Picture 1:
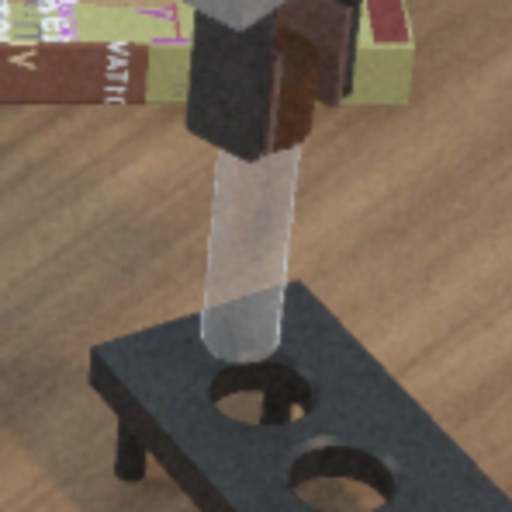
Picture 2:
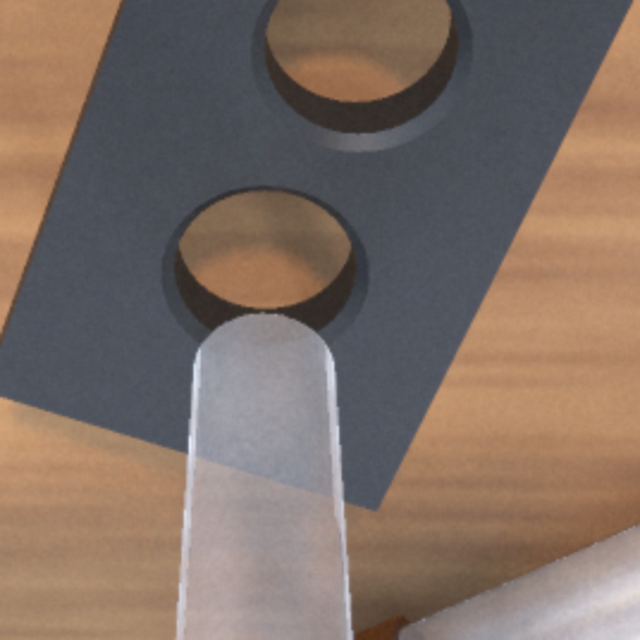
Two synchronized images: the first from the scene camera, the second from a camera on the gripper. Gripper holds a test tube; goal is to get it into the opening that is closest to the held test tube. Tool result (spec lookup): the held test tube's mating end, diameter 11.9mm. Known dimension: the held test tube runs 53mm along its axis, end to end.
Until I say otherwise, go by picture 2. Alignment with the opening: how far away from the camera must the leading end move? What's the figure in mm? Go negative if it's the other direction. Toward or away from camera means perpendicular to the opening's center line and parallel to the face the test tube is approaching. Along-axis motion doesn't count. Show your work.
Picture 2: leading end at [264, 366], opening at [264, 276]
Picture 1: leading end at [239, 341], opening at [261, 387]
Let g be the gap along the axis, d the offset away from picture 2's camera, and s the offset to the right in picture 2
s ≈ -0.1 mm
In picture 2 it looks 7.6 mm out along the axis: 0.53 g + 0.85 d = 7.6
In picture 1 it looks 6.6 mm out along the axis: 0.78 g + 0.35 d - 0.52 s = 6.6
Solving: g = 6.1 mm, d = 5.1 mm
Answer: -5.1

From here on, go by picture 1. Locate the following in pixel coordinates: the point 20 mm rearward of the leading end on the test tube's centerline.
[249, 236]

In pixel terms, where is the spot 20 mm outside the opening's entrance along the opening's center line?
[272, 283]

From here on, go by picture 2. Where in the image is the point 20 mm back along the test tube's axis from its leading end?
[264, 523]

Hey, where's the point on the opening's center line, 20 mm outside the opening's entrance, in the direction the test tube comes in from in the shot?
[264, 416]

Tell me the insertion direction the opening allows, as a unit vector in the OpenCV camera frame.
[0.03, -0.42, 0.91]

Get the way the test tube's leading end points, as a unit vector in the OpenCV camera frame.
[0.03, -0.42, 0.91]

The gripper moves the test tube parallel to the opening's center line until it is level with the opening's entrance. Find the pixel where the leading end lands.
[264, 326]

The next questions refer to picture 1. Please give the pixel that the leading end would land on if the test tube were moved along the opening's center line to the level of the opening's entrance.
[236, 372]
